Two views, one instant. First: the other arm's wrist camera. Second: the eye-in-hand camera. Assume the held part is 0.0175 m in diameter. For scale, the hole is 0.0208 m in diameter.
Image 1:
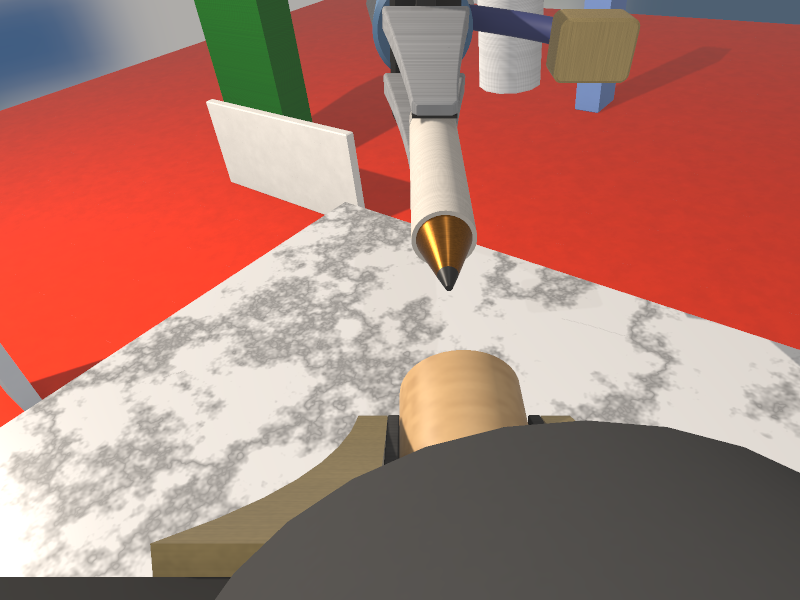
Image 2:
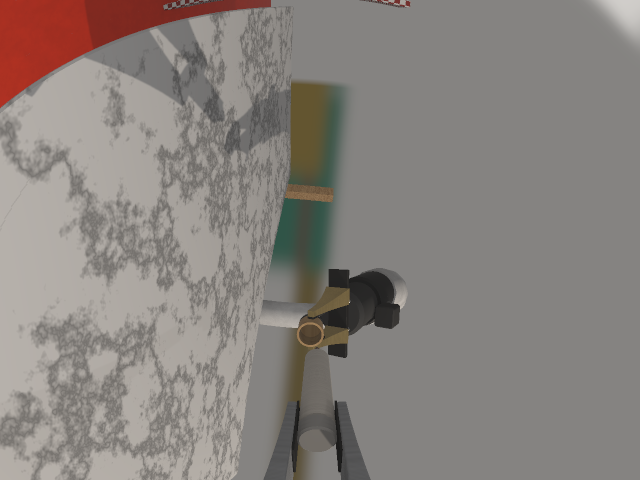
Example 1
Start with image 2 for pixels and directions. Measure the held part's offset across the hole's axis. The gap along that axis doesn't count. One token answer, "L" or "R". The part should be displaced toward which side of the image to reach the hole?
L
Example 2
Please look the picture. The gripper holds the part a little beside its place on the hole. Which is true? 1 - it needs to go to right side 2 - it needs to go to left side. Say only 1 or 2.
2
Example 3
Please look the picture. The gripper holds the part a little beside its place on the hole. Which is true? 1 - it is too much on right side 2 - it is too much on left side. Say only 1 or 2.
1
